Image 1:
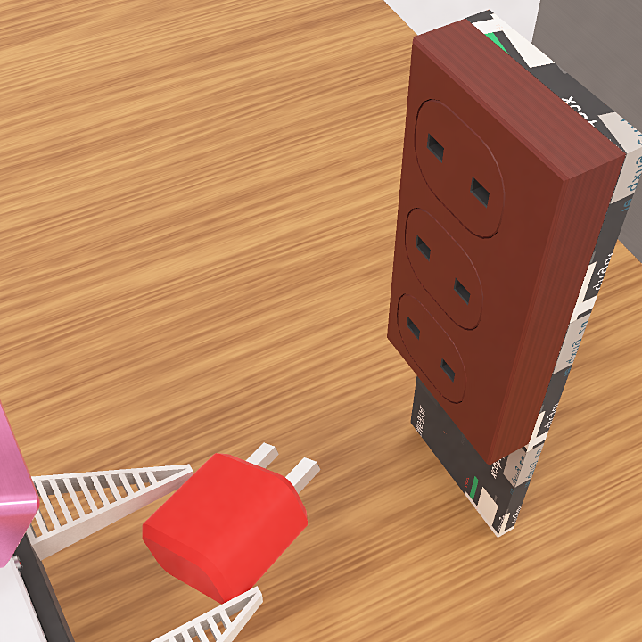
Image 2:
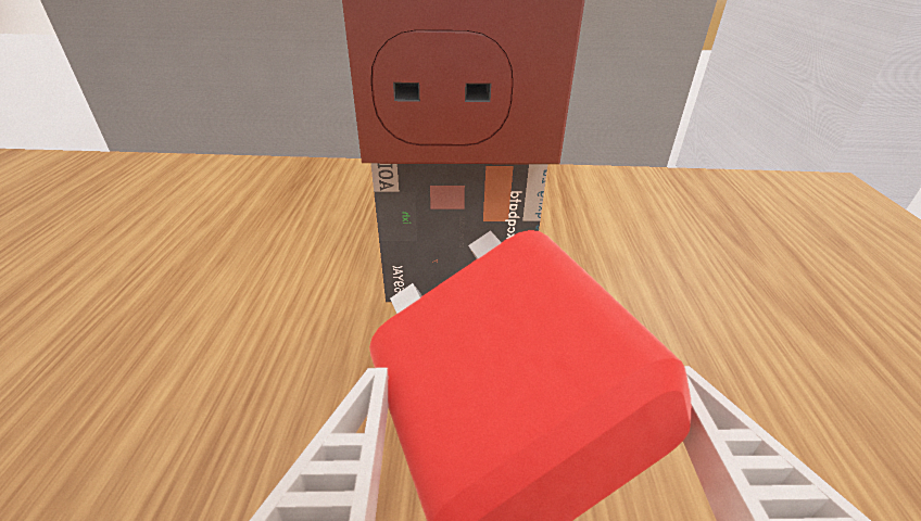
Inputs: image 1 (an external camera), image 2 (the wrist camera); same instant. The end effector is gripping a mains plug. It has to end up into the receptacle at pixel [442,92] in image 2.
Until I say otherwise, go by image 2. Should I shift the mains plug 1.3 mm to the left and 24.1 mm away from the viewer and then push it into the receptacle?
No. That move goes the wrong way. Swing the mains plug's back end 21° to the left, pivoting on its tip. Twist it 27° clockwise, as seen from its back end. Move the mains plug 1.3 mm to the left and 24.1 mm toward the viewer. Then push it straight in.

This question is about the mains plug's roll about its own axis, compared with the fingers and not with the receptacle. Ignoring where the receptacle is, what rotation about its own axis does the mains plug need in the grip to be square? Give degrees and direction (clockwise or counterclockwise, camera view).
27° clockwise

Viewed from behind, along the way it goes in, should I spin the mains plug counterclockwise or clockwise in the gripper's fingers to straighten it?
clockwise
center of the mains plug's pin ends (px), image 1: [292, 454]
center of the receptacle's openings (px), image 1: [430, 348]
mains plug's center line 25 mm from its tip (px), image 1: [246, 502]
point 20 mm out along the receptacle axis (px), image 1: [383, 371]
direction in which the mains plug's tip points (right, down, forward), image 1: [0.63, -0.60, 0.50]
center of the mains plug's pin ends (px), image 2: [443, 268]
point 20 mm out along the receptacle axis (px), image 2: [441, 113]
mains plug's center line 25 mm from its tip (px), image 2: [488, 338]
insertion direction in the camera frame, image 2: [-0.02, -0.59, 0.81]
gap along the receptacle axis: 58.4 mm
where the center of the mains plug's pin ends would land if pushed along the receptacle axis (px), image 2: [444, 164]
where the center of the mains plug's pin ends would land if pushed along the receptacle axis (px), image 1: [425, 387]

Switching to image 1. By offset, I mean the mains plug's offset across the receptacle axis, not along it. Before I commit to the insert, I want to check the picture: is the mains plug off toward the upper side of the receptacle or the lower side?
It's off toward the lower side in the picture.

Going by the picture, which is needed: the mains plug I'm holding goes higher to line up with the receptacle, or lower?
higher
